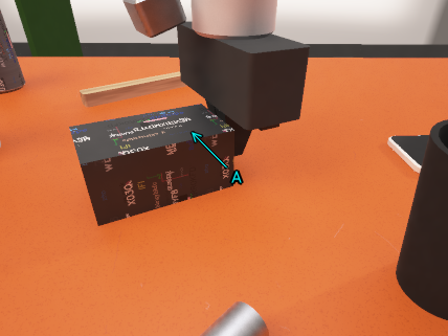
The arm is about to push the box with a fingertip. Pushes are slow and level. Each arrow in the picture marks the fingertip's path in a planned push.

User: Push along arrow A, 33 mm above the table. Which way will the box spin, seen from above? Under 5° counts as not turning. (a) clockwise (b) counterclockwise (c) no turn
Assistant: b
